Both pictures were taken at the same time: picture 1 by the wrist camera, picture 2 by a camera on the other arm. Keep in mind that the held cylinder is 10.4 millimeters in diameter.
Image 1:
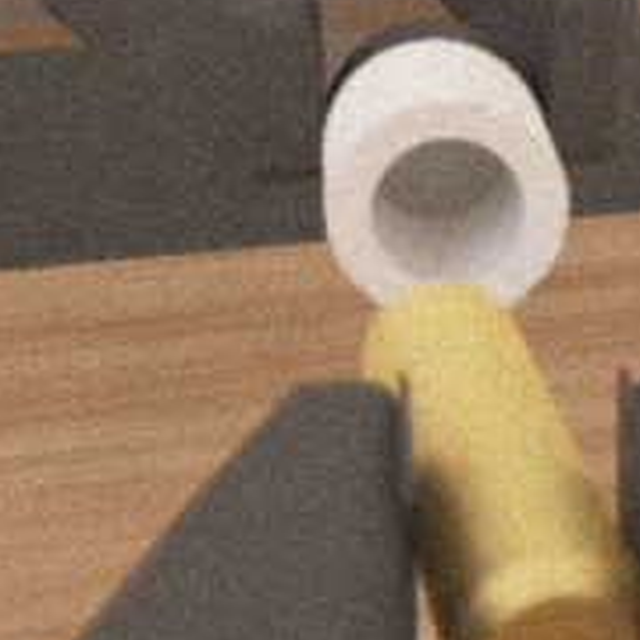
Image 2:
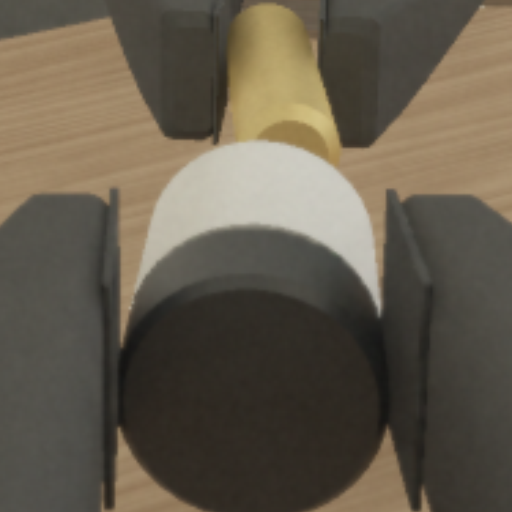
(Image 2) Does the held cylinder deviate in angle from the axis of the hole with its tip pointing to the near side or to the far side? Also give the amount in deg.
0 degrees

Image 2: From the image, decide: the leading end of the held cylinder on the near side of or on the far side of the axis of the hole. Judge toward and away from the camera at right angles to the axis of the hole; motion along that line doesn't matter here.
far side

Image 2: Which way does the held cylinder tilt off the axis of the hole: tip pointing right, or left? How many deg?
5 degrees right

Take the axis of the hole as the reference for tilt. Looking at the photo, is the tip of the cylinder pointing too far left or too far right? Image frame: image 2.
It's pointing too far right.

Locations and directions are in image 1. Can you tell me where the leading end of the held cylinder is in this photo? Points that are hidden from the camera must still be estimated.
[438, 347]

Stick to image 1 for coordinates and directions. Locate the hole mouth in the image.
[447, 212]

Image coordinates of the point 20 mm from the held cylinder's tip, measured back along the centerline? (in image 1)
[493, 490]

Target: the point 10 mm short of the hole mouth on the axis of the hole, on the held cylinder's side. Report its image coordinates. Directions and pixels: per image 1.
[457, 258]

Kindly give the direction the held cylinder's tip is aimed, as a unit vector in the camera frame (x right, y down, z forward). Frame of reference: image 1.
[-0.11, -0.22, 0.97]

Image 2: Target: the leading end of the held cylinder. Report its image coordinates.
[289, 157]

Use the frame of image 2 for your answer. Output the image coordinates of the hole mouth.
[260, 244]

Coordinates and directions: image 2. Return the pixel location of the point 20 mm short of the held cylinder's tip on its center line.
[275, 89]

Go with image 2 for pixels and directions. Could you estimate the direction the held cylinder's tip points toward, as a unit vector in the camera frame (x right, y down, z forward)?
[-0.01, 0.24, -0.97]

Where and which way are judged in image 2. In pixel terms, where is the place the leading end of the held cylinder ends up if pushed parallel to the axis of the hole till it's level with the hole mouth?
[287, 258]

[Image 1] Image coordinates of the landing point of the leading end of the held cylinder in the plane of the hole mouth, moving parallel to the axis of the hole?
[418, 228]

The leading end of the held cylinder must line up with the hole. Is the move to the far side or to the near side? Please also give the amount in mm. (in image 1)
1 mm to the near side
